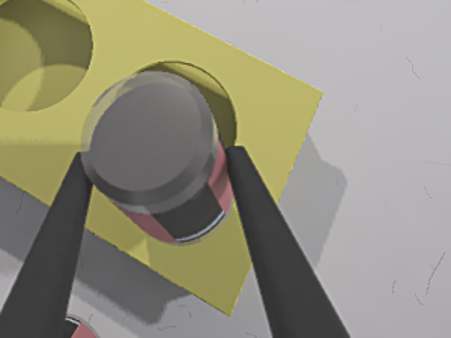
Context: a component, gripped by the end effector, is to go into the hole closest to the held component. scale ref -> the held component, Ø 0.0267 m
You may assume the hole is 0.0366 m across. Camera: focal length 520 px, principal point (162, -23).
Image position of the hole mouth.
(171, 125)
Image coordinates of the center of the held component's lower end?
(183, 187)
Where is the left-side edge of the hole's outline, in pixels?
(105, 125)
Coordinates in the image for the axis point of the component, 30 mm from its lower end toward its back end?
(152, 143)
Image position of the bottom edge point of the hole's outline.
(172, 197)
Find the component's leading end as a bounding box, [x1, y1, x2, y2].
[138, 142, 229, 238]
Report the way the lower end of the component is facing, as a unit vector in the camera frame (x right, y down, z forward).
[0.24, 0.61, 0.76]
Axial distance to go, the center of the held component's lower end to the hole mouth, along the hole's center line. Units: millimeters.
Can't tell exactly from nearly end-on: about 8 to 24 mm. A side view would help.
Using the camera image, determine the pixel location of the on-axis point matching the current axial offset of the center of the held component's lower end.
(172, 121)
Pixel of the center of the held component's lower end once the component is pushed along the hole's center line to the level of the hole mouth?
(181, 187)
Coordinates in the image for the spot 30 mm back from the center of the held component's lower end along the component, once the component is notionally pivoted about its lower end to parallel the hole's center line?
(189, 188)
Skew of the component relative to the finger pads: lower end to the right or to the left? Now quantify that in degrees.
right, 13°
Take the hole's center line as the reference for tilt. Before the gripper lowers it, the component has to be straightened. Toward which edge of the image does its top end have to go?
Right
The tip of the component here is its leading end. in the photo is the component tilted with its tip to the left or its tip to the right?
right
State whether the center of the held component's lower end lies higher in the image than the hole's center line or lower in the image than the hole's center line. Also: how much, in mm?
lower, 15.8 mm
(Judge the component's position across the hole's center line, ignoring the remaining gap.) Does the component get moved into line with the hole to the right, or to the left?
left
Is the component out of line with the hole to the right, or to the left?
right
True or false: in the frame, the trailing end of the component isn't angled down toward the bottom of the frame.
True
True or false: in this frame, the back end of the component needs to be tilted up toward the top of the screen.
False
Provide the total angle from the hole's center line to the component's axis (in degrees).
22°
